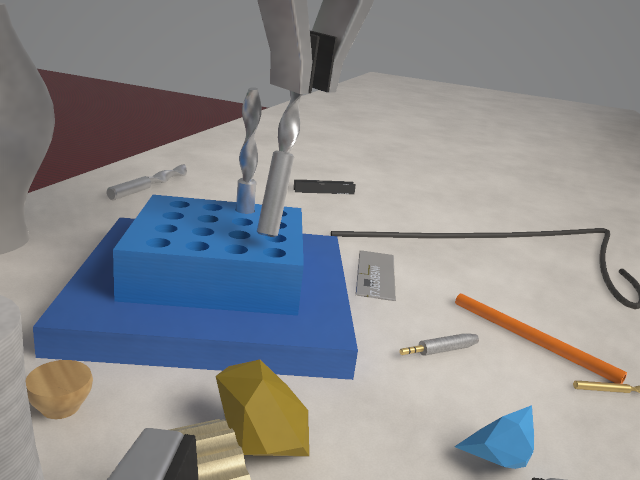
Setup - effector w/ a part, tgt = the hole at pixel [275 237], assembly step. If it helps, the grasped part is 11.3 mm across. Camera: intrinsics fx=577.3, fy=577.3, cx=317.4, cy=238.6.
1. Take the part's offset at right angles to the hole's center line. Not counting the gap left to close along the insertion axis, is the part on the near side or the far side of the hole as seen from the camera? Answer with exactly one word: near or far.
near
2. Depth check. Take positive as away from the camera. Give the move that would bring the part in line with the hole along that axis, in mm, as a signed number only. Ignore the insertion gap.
+15.9
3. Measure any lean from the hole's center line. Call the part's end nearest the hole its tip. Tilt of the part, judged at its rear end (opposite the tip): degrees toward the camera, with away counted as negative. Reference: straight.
-18.4°
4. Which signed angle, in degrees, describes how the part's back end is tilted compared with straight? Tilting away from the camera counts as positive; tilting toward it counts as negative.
+18.4°
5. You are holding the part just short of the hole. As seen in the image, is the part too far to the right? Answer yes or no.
No
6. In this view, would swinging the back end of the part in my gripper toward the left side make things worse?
No
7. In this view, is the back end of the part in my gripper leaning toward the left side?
No
